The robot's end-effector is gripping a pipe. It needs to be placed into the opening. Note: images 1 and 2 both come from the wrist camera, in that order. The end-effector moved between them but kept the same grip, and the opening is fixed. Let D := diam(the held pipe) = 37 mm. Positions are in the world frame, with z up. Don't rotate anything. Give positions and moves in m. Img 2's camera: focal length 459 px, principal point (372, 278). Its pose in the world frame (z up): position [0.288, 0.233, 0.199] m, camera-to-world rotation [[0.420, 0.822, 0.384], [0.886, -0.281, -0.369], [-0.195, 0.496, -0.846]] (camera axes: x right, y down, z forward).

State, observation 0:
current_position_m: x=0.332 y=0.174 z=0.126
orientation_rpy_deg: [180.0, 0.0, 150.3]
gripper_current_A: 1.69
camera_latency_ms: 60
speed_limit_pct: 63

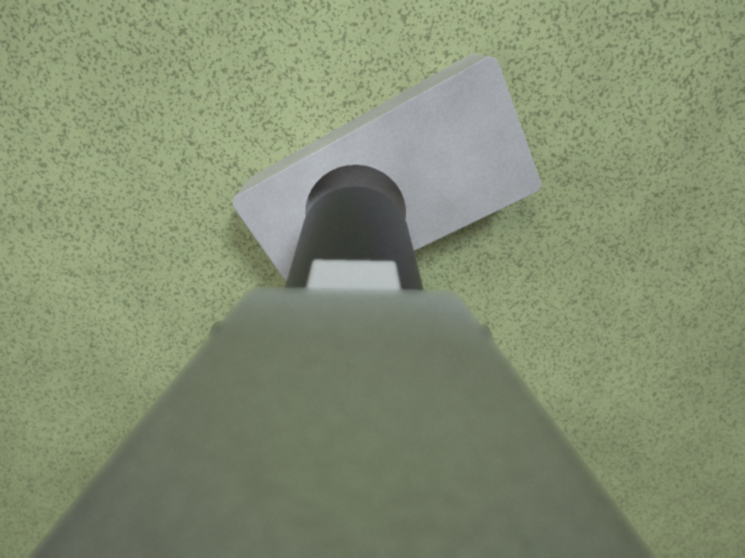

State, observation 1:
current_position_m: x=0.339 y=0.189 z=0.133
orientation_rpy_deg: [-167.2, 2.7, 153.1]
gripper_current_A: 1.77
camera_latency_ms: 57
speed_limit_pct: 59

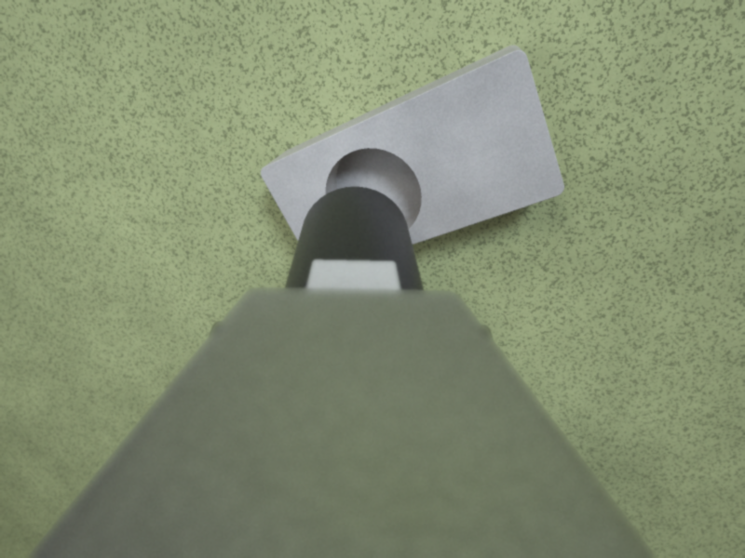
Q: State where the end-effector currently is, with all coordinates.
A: x=0.339 y=0.189 z=0.133
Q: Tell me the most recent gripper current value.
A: 1.77 A
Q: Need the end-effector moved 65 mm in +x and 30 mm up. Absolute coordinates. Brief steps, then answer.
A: Now at x=0.339 y=0.189 z=0.133
Move by x=0.065 y=0.000 z=0.030
x: 0.339 + 0.065 = 0.404
y: 0.189 + 0.000 = 0.189
z: 0.133 + 0.030 = 0.163
So: x=0.404 y=0.189 z=0.163
